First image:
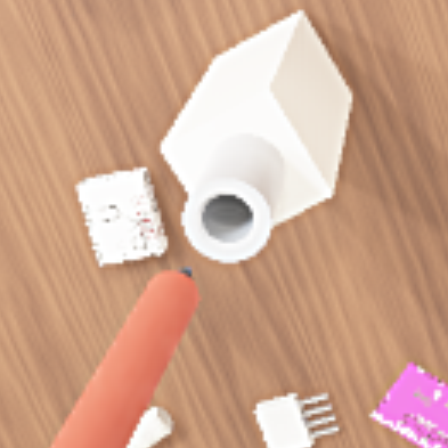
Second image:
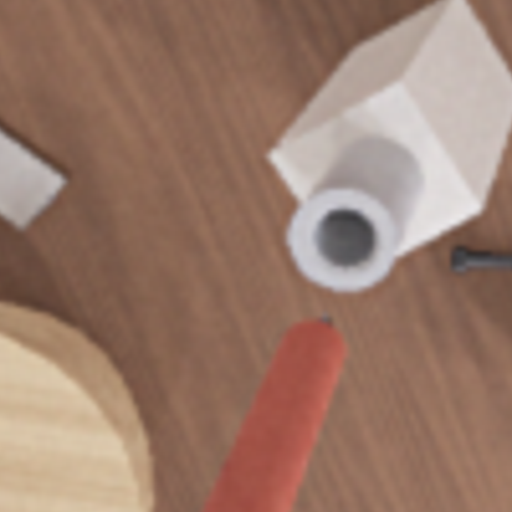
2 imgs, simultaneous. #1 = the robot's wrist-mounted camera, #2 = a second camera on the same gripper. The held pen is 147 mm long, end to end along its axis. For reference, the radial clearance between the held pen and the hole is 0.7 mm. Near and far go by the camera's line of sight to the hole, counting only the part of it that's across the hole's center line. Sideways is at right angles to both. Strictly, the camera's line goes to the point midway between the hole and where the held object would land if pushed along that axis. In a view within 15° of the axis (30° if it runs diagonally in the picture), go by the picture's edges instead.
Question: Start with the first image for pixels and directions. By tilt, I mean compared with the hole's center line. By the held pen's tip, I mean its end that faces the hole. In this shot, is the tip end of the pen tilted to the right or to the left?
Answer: It's tilted to the right.

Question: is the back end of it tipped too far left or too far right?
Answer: left

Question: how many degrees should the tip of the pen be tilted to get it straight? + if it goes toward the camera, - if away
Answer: -2°

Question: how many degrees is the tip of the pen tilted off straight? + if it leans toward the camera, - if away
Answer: +2°

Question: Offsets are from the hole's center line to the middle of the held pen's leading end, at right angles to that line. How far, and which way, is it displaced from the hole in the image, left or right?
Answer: 3 mm left
